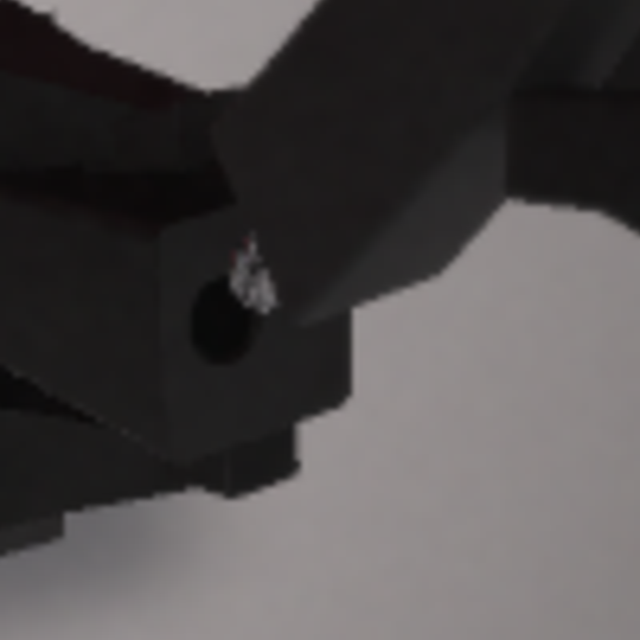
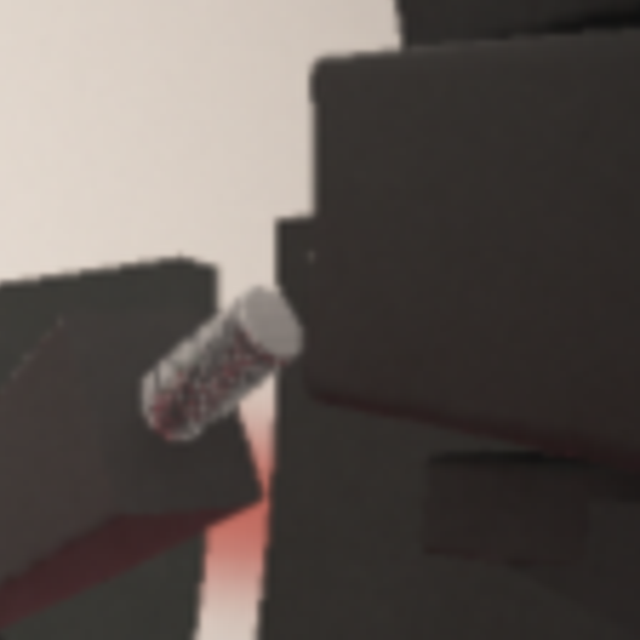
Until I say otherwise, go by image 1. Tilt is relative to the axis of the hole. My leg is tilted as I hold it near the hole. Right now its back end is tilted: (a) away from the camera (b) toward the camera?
b
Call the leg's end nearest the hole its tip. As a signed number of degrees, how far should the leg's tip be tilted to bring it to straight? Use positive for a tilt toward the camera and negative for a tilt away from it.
+15.9°
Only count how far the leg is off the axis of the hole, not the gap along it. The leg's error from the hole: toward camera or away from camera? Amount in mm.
Toward camera, 4.7 mm.
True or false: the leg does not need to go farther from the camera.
False
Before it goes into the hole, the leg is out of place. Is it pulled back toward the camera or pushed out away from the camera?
Pulled back
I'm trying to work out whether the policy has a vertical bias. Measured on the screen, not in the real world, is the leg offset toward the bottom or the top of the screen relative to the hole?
Top
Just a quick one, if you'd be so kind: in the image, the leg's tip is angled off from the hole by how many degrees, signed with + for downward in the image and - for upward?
+30.1°
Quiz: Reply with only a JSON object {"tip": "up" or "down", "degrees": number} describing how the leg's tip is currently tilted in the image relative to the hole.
{"tip": "down", "degrees": 30.1}
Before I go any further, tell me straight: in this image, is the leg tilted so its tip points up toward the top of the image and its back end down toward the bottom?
No
